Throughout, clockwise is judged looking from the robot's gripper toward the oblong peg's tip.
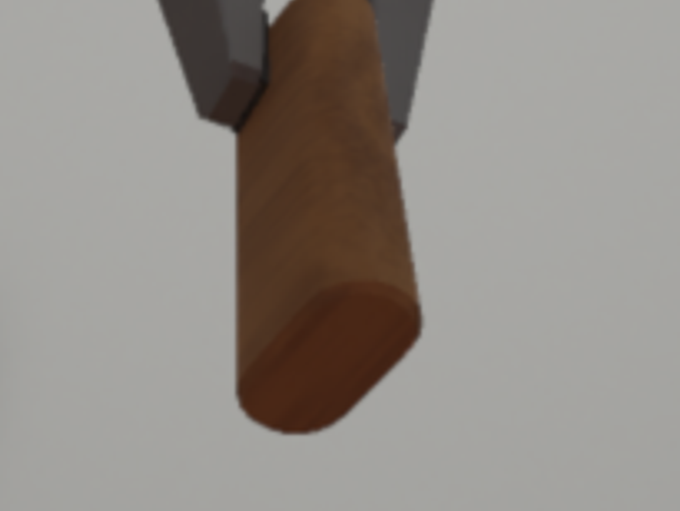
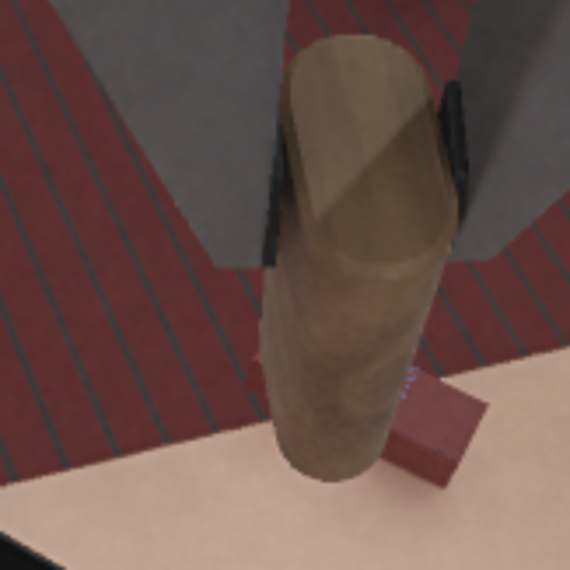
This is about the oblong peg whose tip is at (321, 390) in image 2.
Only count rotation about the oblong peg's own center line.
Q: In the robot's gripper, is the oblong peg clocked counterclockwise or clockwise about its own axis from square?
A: counterclockwise

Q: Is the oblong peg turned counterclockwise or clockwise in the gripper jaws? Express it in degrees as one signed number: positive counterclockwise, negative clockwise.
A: 7.4

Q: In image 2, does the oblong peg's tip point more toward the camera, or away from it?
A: away
